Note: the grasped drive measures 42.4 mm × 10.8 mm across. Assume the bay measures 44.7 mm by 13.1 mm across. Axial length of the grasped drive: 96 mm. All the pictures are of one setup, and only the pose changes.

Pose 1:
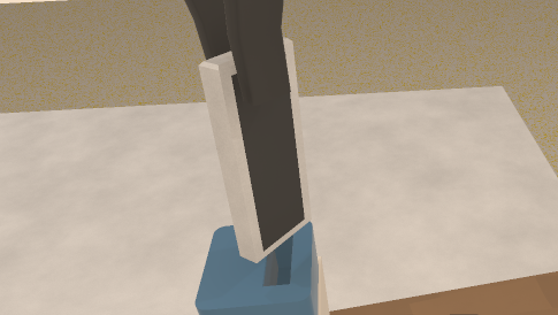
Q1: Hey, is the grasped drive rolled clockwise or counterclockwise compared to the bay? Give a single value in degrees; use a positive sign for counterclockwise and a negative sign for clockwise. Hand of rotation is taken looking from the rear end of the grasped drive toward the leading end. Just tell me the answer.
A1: -37
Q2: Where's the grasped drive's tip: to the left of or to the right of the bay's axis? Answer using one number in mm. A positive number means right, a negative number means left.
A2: 1.0
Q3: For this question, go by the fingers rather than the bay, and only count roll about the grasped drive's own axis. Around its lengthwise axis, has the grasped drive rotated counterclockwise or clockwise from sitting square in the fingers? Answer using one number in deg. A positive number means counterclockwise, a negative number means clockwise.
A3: 17
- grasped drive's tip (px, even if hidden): (277, 239)
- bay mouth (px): (279, 255)

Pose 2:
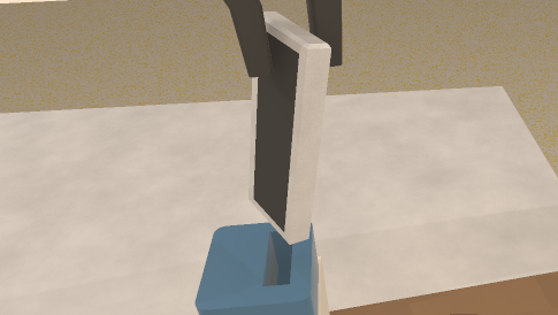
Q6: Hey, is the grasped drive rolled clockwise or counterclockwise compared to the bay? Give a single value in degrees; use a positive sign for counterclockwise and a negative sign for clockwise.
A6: 33
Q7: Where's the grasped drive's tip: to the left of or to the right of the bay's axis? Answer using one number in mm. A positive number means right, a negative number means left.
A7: 2.7
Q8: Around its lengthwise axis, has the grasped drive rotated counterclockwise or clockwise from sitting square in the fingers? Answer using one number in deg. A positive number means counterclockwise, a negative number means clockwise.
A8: 22
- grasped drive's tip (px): (277, 220)
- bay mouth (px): (279, 255)
